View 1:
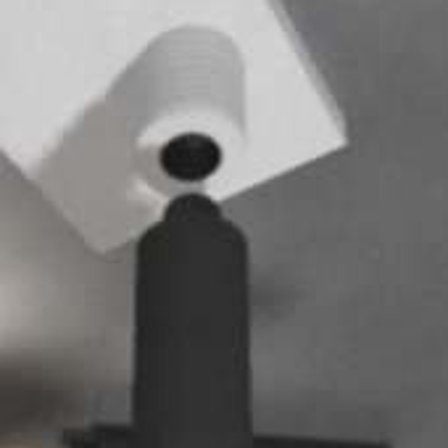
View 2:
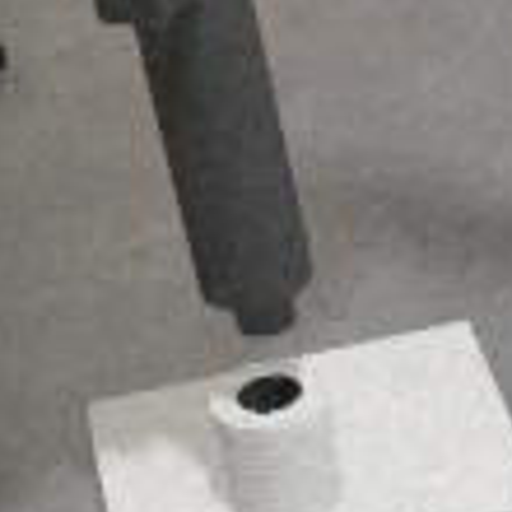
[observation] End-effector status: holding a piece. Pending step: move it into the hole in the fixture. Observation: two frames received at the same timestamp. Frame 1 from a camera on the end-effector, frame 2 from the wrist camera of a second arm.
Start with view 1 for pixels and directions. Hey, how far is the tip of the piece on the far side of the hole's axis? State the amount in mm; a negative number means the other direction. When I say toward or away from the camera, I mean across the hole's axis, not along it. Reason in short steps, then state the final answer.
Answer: View 1: leading end at (191, 212), hole at (190, 157)
View 2: leading end at (266, 322), hole at (269, 393)
Let g be the gap along the axis, d the offset away from view 1's camera, and s the offset to the right in view 1
s ≈ 0.1 mm
In view 1 it looks 5.6 mm out along the axis: 0.69 g + 0.73 d = 5.6
In view 2 it looks 1.1 mm across the axis (right is positive): -0.9 d - 0.43 s = 1.1
Solving: g = 9.5 mm, d = -1.3 mm
Answer: -1.3
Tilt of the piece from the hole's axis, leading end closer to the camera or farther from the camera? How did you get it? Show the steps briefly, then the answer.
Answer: If it were straight, the piece would be seen about 46° from end-on
It's seen about 49° from end-on
Its rear end leans 49 - 46 = 3° farther from the camera, so its leading end points closer to the camera
Answer: closer
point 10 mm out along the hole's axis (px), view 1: (191, 223)
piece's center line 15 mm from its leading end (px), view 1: (191, 325)
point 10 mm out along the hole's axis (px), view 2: (255, 318)
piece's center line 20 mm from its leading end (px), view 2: (228, 160)
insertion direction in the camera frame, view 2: [0.15, 0.80, 0.58]
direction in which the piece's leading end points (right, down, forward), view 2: [0.19, 0.81, 0.56]
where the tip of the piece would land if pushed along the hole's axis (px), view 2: (279, 395)
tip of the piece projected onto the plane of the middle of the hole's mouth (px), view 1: (191, 149)
